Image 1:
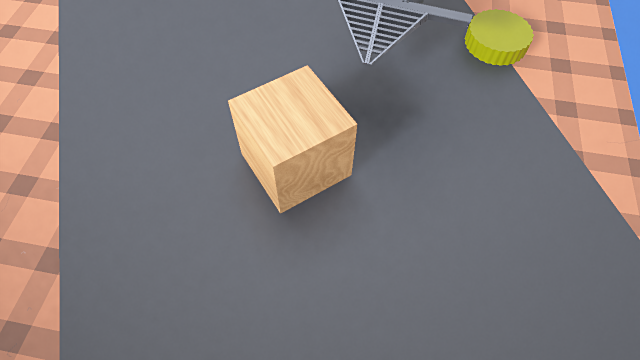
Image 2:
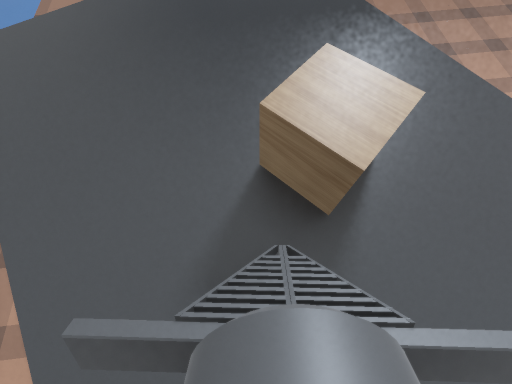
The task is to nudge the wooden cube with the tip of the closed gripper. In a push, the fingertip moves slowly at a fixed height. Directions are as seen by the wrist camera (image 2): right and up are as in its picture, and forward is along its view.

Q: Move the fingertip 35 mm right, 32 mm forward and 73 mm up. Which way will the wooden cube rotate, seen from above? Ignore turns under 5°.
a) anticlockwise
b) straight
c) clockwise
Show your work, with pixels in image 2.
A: The push goes from [281, 248] to [333, 115].
In image 2, it goes mostly up.
The center of mass is at [327, 134]. Projected to the push's height, it's at [334, 119].
The push's line passes through the center of mass.
Pushing up, through the center of mass, slides it with almost no turn.
Answer: b
